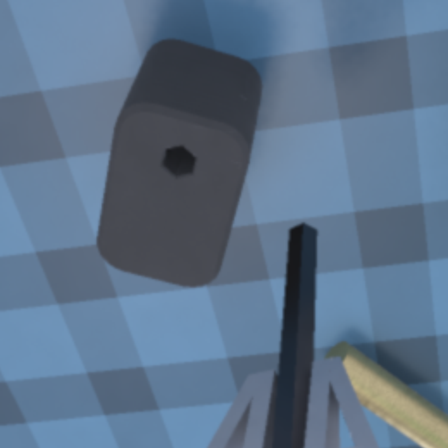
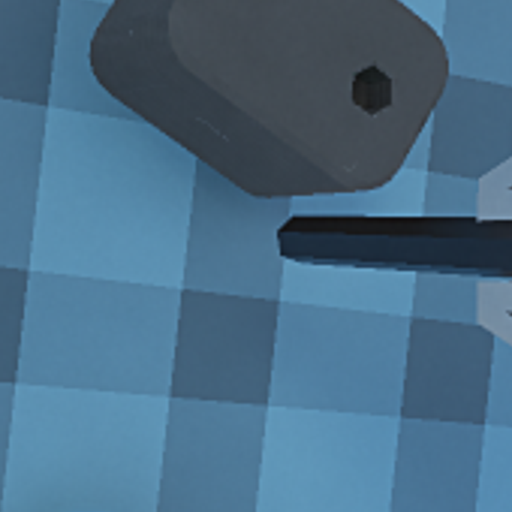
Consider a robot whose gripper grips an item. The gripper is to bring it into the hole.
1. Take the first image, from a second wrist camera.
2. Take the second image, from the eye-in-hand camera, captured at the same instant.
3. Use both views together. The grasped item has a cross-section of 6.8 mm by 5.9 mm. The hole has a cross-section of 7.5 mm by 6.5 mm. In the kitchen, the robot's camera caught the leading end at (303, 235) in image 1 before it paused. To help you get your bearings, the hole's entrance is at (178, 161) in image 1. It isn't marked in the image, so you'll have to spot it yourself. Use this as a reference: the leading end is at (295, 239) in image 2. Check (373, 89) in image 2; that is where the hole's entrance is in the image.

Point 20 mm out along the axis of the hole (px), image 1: (163, 211)
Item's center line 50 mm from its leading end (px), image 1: (295, 389)
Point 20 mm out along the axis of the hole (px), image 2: (444, 76)
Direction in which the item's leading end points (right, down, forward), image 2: [-0.47, -0.06, 0.88]
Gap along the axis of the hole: 1.05 cm
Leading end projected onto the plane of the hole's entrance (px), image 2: (263, 239)
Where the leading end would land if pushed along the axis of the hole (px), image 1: (305, 209)

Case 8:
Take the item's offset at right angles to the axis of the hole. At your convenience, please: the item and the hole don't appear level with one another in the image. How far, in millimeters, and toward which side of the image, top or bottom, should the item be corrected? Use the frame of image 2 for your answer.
Toward the top, 19.8 mm

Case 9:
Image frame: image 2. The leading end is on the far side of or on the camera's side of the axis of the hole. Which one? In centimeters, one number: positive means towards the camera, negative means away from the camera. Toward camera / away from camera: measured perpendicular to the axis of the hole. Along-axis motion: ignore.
2.04

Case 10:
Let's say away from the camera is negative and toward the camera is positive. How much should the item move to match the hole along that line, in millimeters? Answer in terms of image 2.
-20.4 mm

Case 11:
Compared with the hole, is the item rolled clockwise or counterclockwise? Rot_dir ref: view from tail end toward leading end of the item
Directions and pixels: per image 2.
Counterclockwise

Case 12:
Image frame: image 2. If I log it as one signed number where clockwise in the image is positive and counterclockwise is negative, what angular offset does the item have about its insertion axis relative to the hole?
-15°

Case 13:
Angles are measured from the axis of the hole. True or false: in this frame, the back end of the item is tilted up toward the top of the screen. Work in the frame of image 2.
False

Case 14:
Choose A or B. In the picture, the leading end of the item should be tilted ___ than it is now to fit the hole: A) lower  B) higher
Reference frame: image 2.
A

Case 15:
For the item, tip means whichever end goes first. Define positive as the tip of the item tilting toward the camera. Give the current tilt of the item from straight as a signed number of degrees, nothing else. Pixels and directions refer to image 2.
2

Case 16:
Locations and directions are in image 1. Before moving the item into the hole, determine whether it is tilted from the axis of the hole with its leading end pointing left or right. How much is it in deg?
0°
